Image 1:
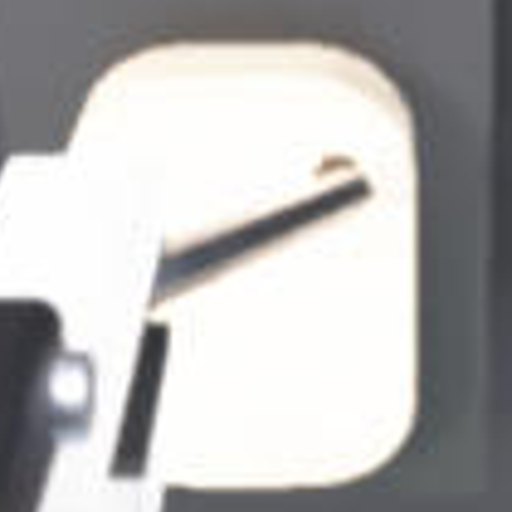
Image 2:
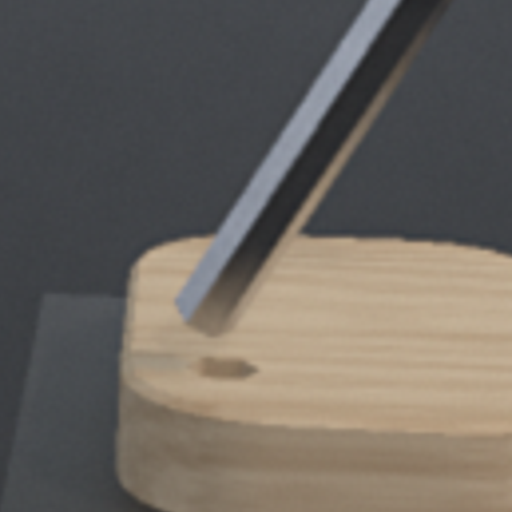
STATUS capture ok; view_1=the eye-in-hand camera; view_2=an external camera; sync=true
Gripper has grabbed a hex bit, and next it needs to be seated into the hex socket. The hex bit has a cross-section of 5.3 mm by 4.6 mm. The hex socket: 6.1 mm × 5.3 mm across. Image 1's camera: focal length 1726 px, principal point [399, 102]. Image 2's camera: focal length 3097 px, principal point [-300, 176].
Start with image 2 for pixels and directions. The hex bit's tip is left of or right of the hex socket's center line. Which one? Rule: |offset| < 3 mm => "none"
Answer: none

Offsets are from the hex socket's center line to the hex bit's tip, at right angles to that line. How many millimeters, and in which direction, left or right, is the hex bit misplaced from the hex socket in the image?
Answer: 2 mm, left

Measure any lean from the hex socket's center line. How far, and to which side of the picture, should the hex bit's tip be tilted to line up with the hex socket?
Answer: 27° to the right

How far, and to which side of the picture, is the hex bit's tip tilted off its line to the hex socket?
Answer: 27° to the left

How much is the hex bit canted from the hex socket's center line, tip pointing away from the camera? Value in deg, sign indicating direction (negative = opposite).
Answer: 16

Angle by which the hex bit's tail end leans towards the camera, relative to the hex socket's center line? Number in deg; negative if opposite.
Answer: 16
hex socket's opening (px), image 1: [338, 174]
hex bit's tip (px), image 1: [355, 190]
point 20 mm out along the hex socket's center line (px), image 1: [333, 270]
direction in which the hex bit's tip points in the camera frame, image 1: [0.44, -0.15, 0.88]
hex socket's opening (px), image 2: [223, 368]
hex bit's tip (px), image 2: [201, 318]
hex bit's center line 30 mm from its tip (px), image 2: [392, 29]
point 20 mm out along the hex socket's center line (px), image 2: [233, 129]
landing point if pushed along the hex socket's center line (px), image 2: [199, 368]
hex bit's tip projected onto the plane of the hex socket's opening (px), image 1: [355, 172]
